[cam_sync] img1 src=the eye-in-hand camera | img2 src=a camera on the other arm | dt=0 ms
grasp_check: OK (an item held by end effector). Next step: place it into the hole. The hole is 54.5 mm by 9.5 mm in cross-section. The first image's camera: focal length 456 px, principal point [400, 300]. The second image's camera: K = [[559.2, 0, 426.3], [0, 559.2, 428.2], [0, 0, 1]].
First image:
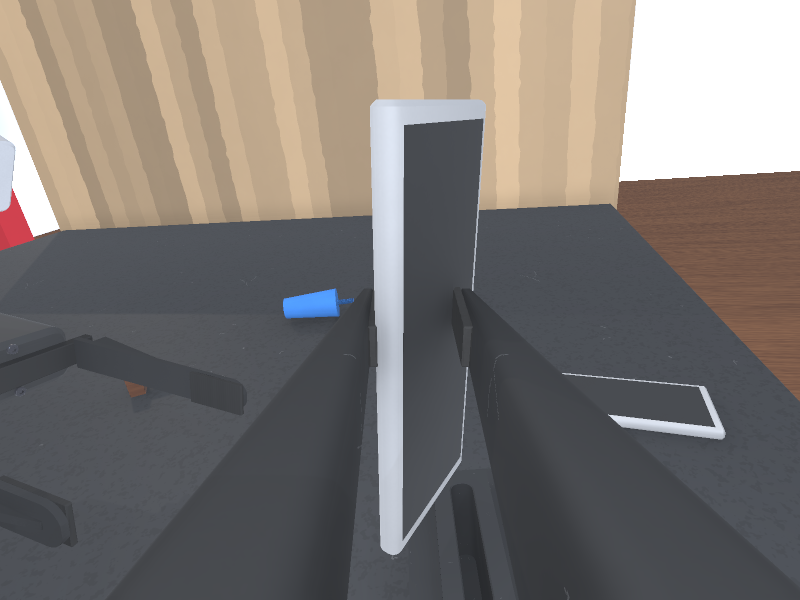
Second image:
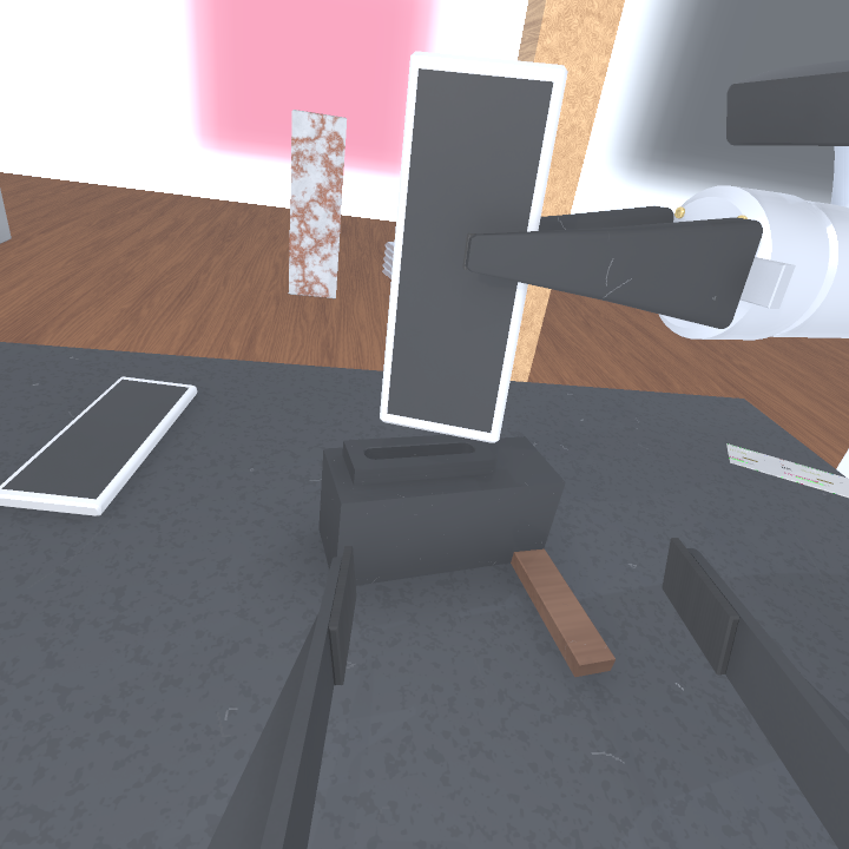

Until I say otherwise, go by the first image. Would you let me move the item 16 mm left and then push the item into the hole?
Not yet. That move goes the wrong way. Swing the item's rear end 5° left, pivoting on its tip. Roll it 31° counterclockwise, as seen from its rear end. Shift the item 16 mm right. Then push it straight in.
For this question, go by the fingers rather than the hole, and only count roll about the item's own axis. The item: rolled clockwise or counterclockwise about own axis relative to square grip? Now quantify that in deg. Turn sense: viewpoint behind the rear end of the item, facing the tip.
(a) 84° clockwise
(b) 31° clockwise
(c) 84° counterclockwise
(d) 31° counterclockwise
b
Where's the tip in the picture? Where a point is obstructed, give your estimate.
[425, 500]
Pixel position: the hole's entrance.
[469, 536]
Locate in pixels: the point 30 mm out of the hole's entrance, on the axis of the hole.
[466, 478]
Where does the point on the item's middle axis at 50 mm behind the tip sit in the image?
[428, 387]
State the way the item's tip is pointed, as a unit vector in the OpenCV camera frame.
[0.00, 0.92, 0.40]
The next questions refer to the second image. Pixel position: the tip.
[438, 430]
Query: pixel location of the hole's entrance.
[421, 450]
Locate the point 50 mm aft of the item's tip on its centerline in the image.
[453, 316]
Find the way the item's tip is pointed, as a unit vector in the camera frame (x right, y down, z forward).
[-0.11, 0.90, 0.42]
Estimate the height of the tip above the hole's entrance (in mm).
20 mm
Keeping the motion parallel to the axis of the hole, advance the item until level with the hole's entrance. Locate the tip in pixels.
[431, 469]
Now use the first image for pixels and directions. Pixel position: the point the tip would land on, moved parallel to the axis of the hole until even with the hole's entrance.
[428, 539]
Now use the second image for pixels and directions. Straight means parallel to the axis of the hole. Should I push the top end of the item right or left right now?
Right
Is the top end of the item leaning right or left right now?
Left
